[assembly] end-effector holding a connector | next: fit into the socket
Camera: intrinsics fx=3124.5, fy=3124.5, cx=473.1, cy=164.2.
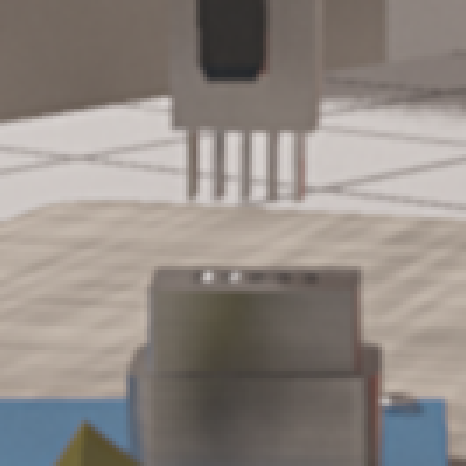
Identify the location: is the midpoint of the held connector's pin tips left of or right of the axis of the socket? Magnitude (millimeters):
Left, 0.9 mm
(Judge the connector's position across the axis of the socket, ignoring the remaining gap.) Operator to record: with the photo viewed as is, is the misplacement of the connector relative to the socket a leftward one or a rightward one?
Leftward
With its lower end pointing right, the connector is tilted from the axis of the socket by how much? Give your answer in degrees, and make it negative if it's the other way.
-1
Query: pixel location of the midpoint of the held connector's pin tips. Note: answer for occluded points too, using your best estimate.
(245, 198)
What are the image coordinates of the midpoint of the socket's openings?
(256, 277)
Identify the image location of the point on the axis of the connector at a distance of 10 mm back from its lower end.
(246, 94)
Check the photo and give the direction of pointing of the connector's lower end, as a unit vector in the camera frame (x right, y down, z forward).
[-0.02, 0.98, 0.19]
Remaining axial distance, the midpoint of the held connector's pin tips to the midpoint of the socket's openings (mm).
6.9 mm
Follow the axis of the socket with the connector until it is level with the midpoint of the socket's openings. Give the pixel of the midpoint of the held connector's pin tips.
(246, 270)
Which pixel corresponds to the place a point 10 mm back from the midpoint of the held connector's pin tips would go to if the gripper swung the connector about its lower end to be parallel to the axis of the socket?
(244, 93)
